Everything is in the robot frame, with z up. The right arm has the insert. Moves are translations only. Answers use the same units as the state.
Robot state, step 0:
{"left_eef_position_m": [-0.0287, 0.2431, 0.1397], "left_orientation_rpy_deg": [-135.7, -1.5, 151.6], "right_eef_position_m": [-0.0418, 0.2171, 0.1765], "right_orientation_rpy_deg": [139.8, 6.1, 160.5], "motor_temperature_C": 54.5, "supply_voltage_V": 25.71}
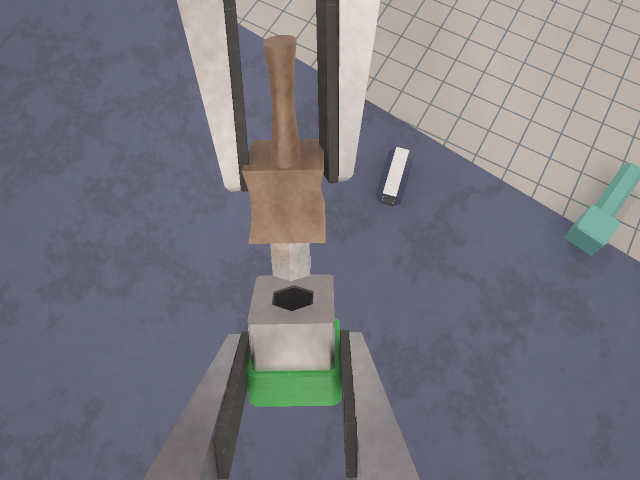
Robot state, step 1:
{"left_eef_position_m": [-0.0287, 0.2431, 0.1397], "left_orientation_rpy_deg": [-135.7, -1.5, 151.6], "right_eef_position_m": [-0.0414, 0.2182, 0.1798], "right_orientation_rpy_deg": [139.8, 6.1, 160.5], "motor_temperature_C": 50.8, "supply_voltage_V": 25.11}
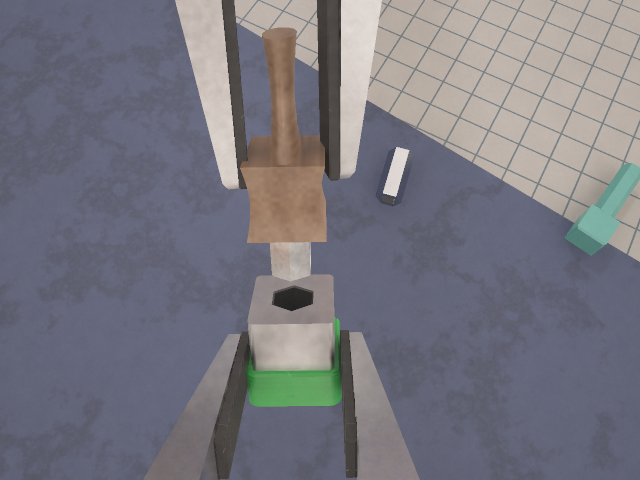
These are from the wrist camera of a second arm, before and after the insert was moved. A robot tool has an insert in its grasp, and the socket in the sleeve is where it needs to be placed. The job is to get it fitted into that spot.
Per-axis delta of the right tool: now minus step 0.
[0.0004, 0.0011, 0.0033]
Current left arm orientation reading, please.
[-135.7, -1.5, 151.6]
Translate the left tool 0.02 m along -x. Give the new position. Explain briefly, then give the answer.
Now at [-0.0287, 0.2431, 0.1397]
Move by [-0.0200, 0.0000, 0.0000]
x: -0.0287 - 0.0200 = -0.0487
y: 0.2431 + 0.0000 = 0.2431
z: 0.1397 + 0.0000 = 0.1397
=> [-0.0487, 0.2431, 0.1397]
